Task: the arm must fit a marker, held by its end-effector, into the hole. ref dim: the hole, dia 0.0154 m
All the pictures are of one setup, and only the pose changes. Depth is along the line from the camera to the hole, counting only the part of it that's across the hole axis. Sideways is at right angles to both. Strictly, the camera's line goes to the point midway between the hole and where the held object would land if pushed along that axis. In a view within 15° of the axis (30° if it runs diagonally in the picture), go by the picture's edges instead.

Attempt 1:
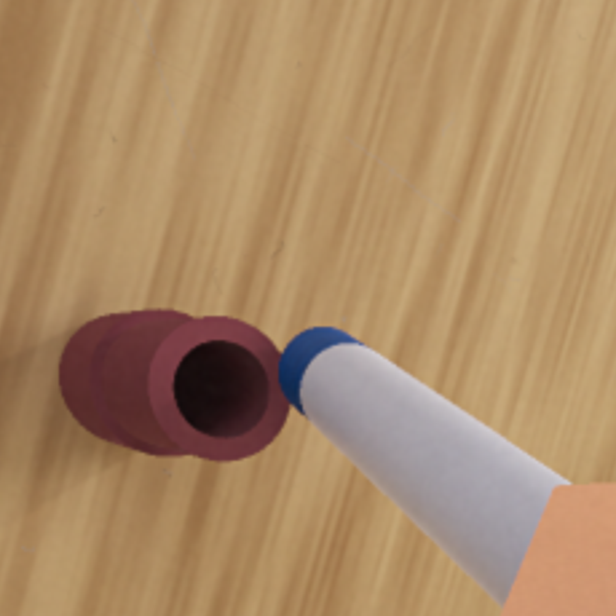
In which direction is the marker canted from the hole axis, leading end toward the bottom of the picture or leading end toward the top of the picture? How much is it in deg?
12° up
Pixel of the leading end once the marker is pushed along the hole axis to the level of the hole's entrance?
[318, 370]

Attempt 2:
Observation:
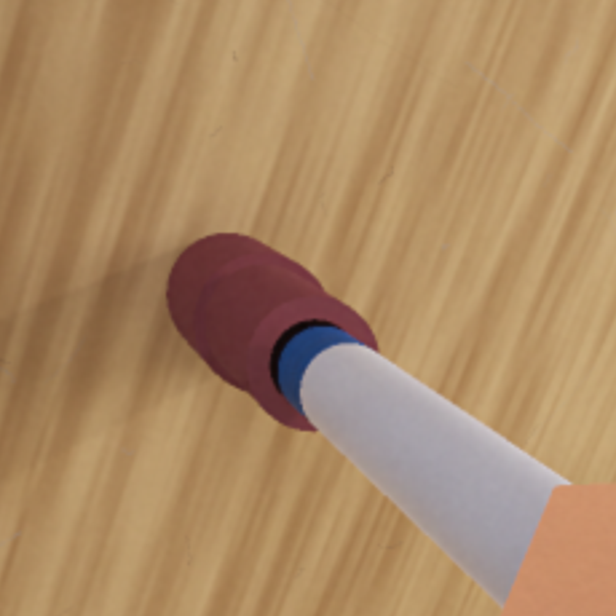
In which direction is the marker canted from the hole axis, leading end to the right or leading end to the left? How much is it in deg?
0°
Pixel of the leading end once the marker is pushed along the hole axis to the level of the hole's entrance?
[315, 365]

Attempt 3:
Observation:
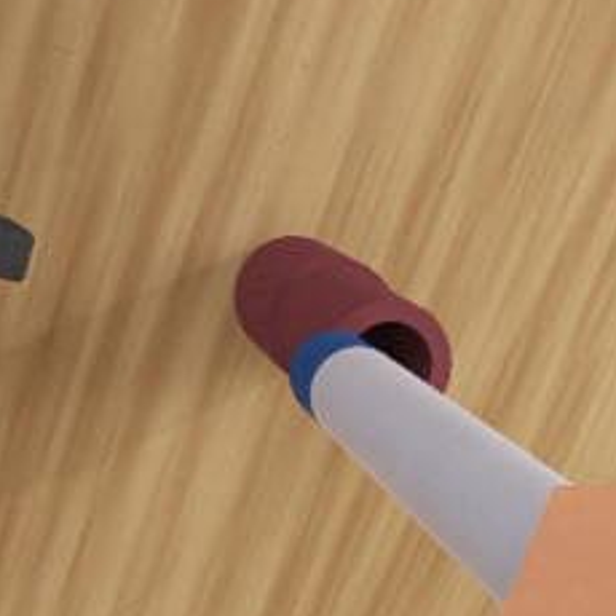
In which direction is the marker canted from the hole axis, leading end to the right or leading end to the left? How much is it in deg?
0°
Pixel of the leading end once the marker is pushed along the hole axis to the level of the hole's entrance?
[327, 370]

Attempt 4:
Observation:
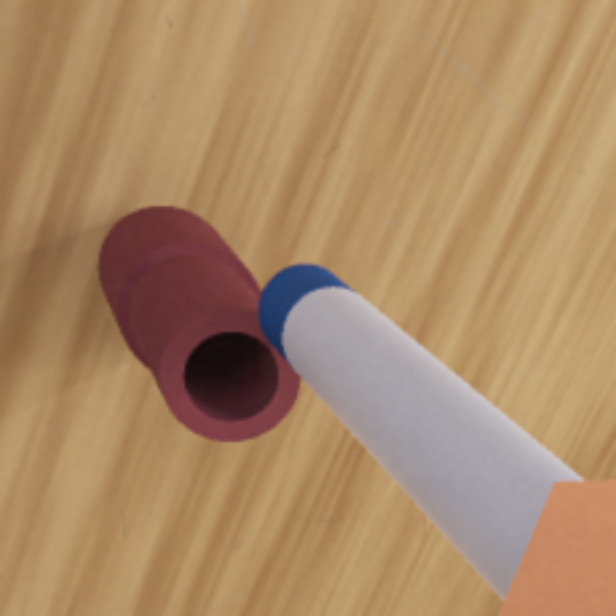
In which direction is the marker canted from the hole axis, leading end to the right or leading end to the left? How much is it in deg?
3° left
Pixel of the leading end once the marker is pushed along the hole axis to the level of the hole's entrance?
[295, 300]

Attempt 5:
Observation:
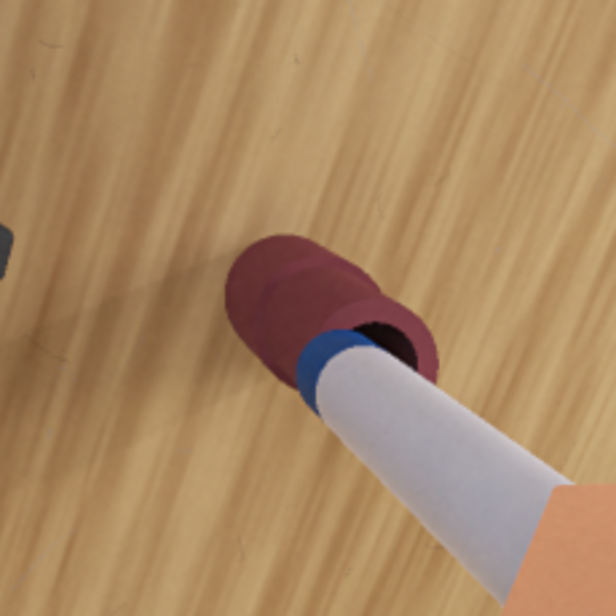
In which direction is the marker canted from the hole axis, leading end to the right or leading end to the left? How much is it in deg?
0°
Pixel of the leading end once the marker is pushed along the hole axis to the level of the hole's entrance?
[338, 373]

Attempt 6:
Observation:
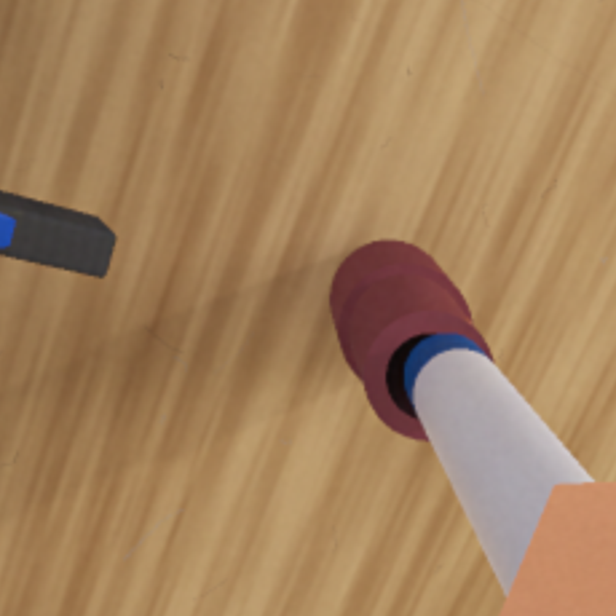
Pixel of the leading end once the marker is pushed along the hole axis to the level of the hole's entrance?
[446, 374]

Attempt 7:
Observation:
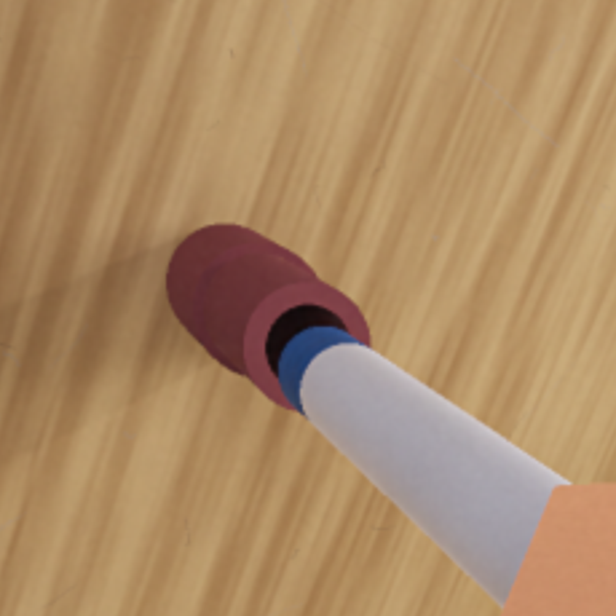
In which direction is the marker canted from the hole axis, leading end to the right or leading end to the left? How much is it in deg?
0°
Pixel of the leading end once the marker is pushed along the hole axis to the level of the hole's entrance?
[298, 352]

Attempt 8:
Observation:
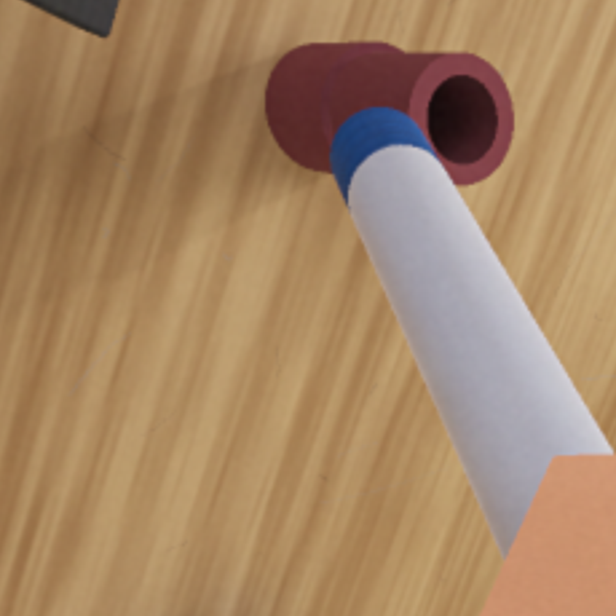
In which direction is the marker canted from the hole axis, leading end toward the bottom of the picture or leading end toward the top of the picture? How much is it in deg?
21° up
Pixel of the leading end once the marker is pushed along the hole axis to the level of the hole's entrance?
[296, 143]
